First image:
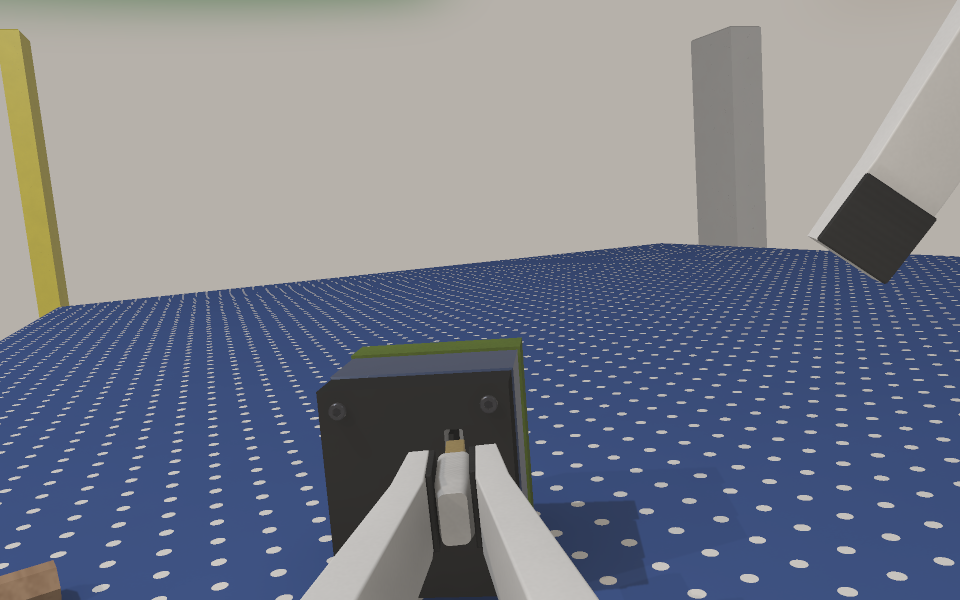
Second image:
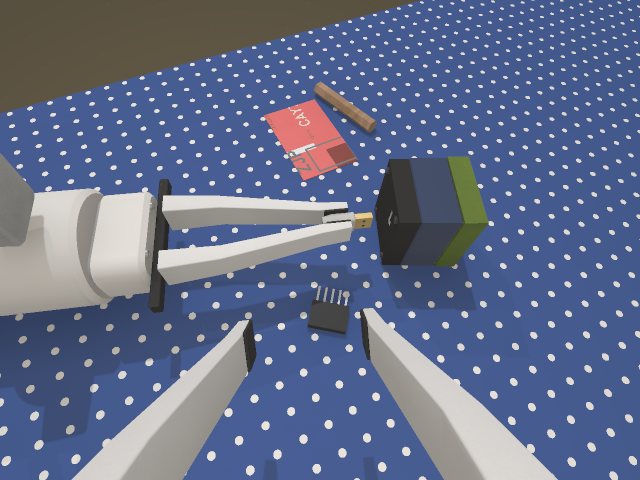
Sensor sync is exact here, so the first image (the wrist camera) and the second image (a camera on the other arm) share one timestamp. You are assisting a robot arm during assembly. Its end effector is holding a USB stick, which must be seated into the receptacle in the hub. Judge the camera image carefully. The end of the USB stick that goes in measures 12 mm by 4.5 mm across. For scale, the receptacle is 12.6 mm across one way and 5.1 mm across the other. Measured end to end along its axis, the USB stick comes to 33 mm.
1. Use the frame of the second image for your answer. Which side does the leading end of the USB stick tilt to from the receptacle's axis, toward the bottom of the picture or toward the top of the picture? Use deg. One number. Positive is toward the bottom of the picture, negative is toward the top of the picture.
-5.2
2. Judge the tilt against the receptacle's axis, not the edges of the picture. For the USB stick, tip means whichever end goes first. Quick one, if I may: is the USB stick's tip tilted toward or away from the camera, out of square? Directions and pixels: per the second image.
Away
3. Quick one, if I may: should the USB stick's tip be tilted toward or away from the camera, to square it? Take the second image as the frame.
Toward
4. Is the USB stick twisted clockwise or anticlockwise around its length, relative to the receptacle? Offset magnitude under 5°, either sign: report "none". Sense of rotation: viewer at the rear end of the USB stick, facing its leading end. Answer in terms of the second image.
none
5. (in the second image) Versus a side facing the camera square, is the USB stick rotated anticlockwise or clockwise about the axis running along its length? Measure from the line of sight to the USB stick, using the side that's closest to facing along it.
Anticlockwise
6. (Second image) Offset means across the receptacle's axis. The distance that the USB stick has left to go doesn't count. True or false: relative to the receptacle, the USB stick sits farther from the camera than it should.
False
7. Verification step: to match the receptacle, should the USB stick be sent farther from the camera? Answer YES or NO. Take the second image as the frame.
YES
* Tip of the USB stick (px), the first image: (457, 463)
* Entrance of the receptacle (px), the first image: (455, 452)
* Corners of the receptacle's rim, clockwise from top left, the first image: (443, 429), (462, 428), (466, 474), (447, 475)
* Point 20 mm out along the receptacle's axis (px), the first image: (444, 480)
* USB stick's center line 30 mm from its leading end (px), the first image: (454, 512)
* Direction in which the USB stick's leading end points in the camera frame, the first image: [-0.01, -0.13, 0.99]
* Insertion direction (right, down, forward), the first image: [0.10, -0.14, 0.99]
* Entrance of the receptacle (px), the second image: (390, 218)
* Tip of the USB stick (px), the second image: (371, 219)
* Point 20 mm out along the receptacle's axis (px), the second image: (361, 218)
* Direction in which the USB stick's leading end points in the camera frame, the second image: [0.99, -0.10, 0.11]
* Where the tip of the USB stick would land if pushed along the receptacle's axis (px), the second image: (391, 219)
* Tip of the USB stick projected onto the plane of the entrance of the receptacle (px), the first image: (464, 444)
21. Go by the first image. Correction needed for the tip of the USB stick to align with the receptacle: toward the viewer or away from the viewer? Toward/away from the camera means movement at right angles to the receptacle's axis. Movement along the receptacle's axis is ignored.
Away
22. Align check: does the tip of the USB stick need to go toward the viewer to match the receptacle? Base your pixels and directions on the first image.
No
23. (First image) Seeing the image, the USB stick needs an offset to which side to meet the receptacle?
The left
